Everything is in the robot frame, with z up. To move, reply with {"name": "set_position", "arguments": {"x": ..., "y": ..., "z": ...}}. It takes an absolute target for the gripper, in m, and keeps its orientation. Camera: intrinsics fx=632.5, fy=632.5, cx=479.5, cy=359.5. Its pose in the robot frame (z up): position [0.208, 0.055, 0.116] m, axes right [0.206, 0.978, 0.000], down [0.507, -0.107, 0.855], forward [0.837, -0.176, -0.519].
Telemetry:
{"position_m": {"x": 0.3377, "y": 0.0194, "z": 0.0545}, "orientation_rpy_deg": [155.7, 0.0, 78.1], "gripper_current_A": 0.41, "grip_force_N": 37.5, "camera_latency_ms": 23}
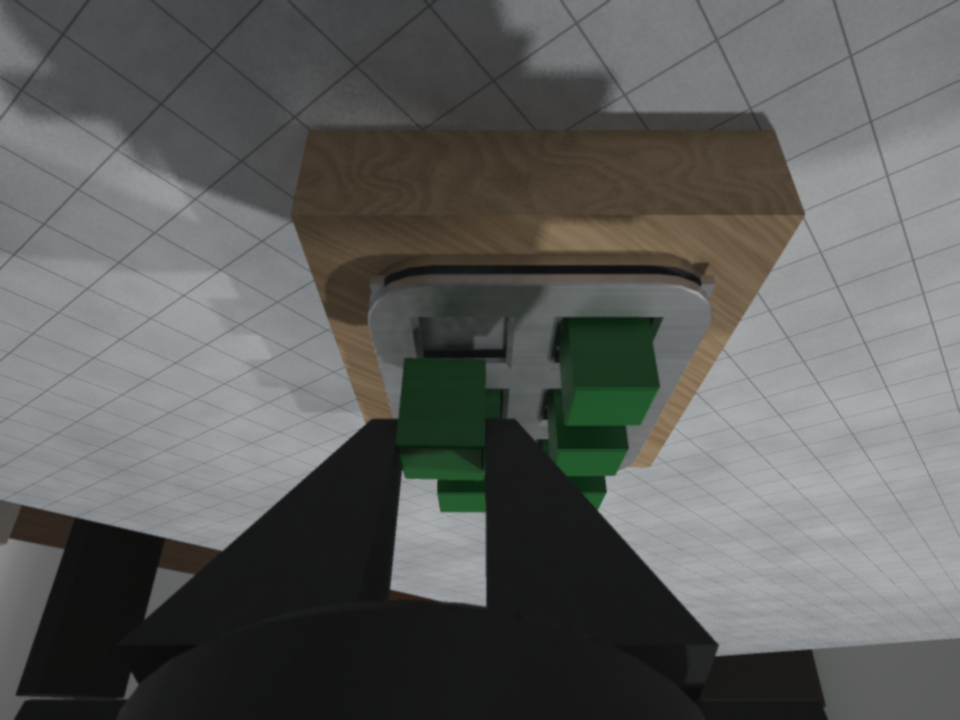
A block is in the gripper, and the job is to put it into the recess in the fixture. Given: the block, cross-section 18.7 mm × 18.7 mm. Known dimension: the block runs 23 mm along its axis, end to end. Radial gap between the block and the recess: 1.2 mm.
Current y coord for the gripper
0.0194 m
